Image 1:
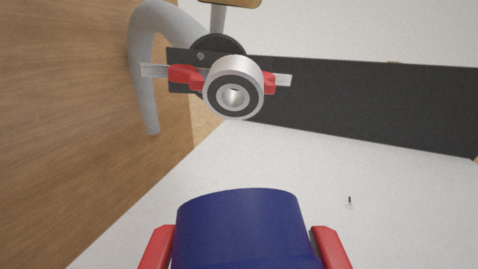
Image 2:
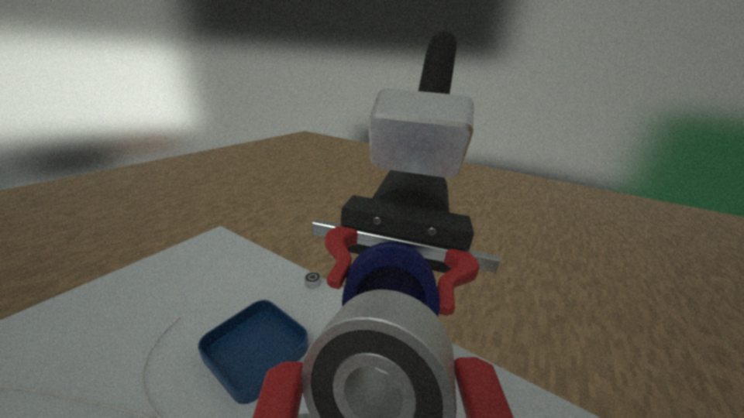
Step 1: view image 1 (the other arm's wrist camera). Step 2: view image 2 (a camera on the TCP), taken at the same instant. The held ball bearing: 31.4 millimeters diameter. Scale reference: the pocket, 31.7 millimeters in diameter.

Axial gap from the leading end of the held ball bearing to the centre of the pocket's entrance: 52 mm
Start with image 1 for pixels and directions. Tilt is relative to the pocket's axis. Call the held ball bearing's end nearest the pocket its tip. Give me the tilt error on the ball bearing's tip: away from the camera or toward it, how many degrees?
Toward the camera, 3°
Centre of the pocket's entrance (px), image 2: [390, 303]
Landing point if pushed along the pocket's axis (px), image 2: [388, 282]
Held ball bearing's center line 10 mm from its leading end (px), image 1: [234, 87]
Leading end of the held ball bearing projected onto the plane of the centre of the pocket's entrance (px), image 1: [244, 201]
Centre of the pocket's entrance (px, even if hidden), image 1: [238, 210]
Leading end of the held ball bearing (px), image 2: [388, 351]
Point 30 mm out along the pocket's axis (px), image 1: [232, 144]
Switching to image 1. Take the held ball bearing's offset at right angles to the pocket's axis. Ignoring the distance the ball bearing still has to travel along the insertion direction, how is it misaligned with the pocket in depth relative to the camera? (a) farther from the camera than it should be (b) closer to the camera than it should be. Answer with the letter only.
b
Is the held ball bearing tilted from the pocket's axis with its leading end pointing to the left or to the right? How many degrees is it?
11° left
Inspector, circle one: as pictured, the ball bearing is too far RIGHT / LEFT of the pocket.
Right
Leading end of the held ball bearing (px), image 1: [232, 98]
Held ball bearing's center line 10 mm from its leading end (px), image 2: [378, 378]
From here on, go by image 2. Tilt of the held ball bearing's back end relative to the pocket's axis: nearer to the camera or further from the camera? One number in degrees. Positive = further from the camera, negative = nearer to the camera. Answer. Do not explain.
1
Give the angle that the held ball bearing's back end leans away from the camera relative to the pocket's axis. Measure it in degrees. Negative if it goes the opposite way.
1
